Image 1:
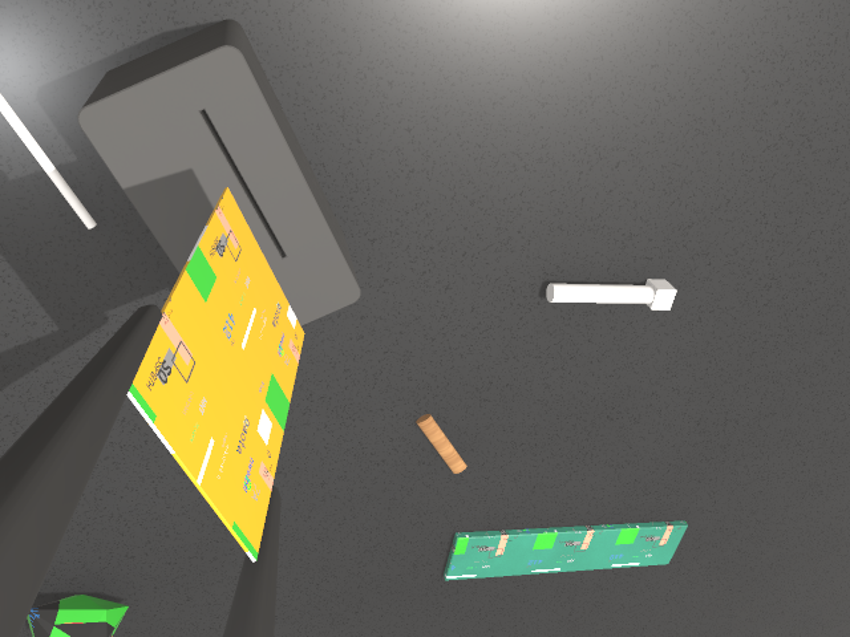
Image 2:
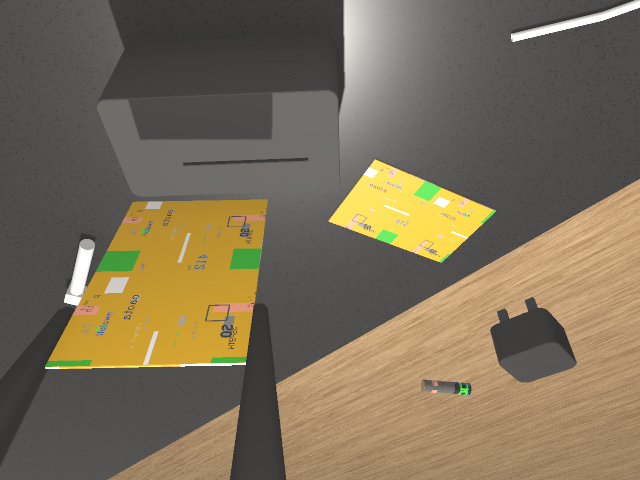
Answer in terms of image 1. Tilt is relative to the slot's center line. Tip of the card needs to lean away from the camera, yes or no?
Yes

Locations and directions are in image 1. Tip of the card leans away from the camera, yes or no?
No

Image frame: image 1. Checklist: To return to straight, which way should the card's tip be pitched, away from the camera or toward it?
The tip should be pitched 4° away from the camera.

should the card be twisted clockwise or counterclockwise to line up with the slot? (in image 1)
counterclockwise

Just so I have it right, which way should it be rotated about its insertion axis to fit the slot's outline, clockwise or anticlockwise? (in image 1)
Anticlockwise

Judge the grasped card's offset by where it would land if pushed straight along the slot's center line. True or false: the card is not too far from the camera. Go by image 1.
False

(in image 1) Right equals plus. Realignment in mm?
-5.5 mm

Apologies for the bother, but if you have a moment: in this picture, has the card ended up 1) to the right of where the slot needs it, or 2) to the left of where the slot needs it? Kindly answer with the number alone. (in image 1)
1

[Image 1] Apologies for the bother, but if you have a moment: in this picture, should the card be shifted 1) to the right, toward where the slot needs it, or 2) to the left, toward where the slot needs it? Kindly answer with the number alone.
2

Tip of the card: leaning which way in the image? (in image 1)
Right
